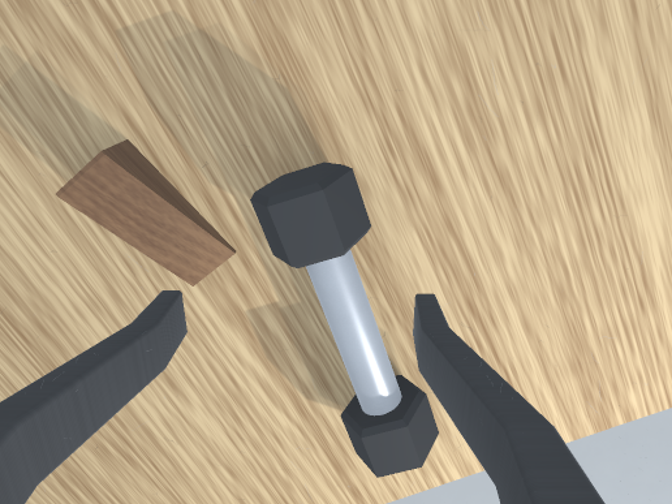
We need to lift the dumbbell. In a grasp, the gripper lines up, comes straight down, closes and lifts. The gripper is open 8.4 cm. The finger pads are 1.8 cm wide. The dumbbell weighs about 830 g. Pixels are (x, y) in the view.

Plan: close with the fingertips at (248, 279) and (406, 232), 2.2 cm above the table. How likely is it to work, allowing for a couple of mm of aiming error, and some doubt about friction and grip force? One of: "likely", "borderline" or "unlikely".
borderline
